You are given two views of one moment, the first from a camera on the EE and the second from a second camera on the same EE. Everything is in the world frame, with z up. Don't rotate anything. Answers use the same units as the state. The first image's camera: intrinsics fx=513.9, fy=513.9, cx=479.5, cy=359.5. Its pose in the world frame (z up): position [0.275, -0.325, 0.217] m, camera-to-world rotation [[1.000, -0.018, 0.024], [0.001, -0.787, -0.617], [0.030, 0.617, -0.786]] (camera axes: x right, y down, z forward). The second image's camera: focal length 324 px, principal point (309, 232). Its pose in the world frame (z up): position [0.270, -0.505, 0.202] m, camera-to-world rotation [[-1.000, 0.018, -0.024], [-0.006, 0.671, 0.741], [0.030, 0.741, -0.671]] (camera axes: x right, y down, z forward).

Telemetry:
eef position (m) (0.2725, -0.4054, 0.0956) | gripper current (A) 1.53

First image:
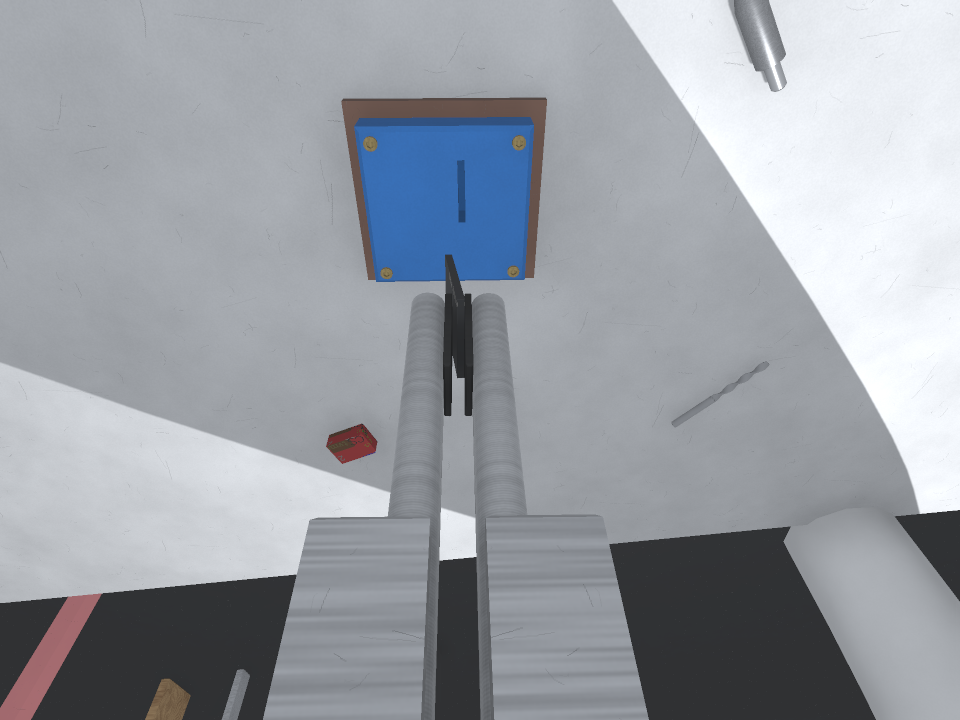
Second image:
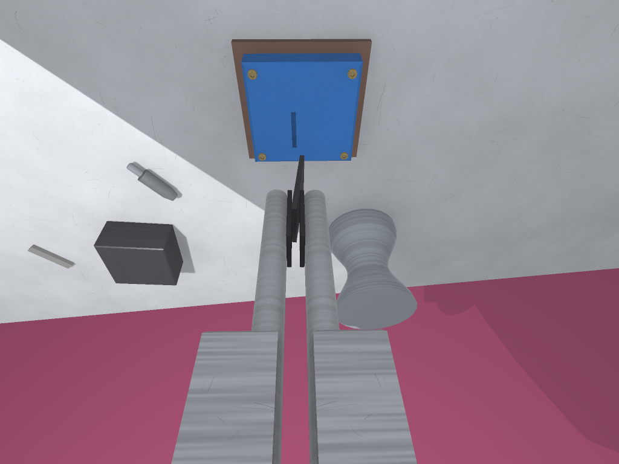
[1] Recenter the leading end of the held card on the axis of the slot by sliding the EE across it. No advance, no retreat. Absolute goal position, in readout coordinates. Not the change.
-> (0.2768, -0.3950, 0.0956)

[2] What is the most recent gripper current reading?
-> 1.53 A
